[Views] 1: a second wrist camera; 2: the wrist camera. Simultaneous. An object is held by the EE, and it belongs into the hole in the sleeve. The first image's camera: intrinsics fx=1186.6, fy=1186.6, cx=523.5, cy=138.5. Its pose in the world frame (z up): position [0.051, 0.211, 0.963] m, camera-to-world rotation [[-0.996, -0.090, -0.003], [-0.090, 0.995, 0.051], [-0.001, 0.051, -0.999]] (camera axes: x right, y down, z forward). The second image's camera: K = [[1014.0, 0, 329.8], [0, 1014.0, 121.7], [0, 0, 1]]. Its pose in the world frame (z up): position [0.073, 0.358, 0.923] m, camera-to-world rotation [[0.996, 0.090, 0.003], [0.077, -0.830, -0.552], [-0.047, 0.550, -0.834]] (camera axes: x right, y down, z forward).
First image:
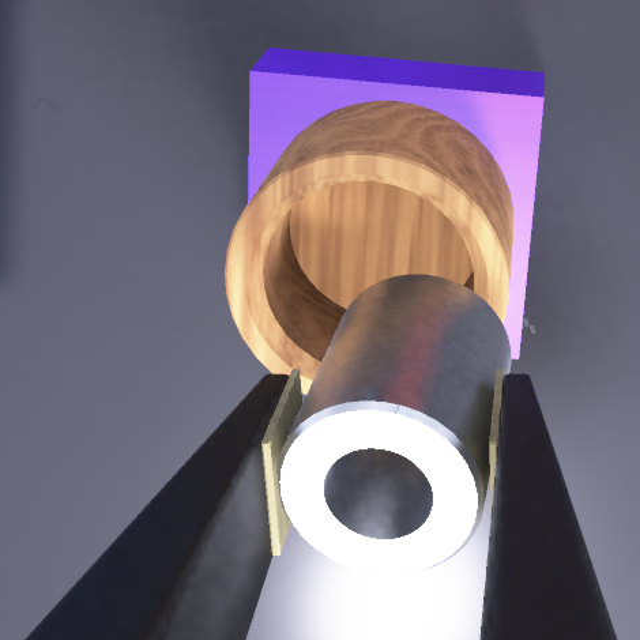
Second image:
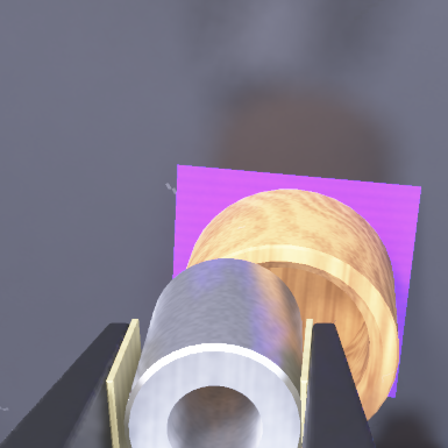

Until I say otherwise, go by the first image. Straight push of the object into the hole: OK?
Not yet. Tilt the object's rear end 3° to the right and 5° nearer to the camera, pivoting on its leading end. Move the object 9 mm to the left and 4 mm nearer to the camera. Then push it straight in.
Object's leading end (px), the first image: [423, 352]
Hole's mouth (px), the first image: [366, 287]
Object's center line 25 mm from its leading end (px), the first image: [384, 476]
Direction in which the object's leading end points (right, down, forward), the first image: [0.09, -0.37, 0.92]
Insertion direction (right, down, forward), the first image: [0.02, -0.31, 0.95]
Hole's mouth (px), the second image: [281, 353]
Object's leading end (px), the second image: [227, 328]
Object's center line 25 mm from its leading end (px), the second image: [216, 415]
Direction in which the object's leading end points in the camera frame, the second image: [-0.04, -0.25, 0.97]
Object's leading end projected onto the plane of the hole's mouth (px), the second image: [230, 313]
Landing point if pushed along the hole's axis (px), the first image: [427, 335]

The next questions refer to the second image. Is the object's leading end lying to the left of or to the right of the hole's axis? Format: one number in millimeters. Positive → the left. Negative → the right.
+9

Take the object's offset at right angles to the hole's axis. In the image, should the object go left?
No
